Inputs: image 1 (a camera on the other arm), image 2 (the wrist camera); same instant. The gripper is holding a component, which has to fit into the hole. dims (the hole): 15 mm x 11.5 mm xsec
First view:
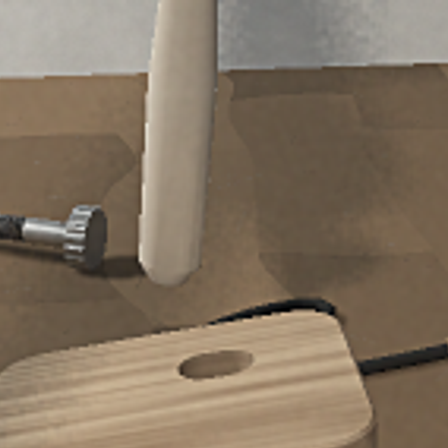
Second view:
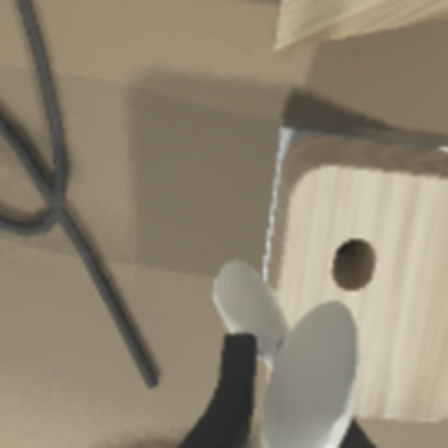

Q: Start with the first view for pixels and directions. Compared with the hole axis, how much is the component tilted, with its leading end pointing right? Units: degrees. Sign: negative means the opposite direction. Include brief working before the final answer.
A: Leading end at (169, 279)
50 mm back along its center line: (187, 19)
If it were straight, that would be at (136, 17)
The difference has a component of 50.5 px right
At about 5.43 px/mm, that's 50.5 / 5.43 = 9.3 mm
Its rear end leans asin(9.3 / 50) = 11° that way, so its leading end points left
Answer: -11
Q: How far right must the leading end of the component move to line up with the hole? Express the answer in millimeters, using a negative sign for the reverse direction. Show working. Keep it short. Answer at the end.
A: Leading end at (169, 279), hole at (215, 364)
Gap along the axis ≈ 5.7 mm
Pushed straight in, it lands at (172, 305)
Its miss has a component of 36.2 px left
Scale that way ≈ 4.89 px/mm
Offset = 36.2 / 4.89 = 7.4 mm
Answer: +7.4
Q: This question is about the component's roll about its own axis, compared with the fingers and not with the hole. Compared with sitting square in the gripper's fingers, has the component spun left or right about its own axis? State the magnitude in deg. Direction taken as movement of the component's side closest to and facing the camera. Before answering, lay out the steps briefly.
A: Across its leading end, its midline runs from (151, 276) to (187, 281)
Square in the fingers, that would run from (150, 279) to (187, 278)
So it's rolled about 24° left
Answer: 24 degrees left
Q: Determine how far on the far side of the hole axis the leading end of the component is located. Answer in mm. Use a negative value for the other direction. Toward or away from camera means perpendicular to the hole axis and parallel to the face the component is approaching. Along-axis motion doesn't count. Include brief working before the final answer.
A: The first view: leading end at (169, 279), hole at (215, 364)
The second view: leading end at (232, 283), hole at (354, 265)
Let g be the gap along the axis, d the offset away from the first view's camera, and s the offset to the right in the first view
s ≈ -7.4 mm
In the first view it looks 18.7 mm out along the axis: 0.9 g + 0.43 d + 0.01 s = 18.7
In the second view it looks -30.5 mm across the axis (right is positive): -0.83 d + 0.55 s = -30.5
Solving: g = 5.6 mm, d = 31.8 mm
Answer: +31.8
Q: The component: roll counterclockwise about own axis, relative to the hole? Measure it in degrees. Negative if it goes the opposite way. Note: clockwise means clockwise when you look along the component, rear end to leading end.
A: -18
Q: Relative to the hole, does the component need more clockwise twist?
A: No.
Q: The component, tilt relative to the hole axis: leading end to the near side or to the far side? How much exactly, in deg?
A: 4 degrees to the far side
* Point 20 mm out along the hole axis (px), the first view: (205, 264)
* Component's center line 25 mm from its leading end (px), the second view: (244, 300)
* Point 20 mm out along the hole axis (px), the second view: (365, 290)
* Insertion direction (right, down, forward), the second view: [-0.06, -0.39, 0.92]
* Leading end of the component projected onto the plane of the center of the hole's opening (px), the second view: (231, 276)
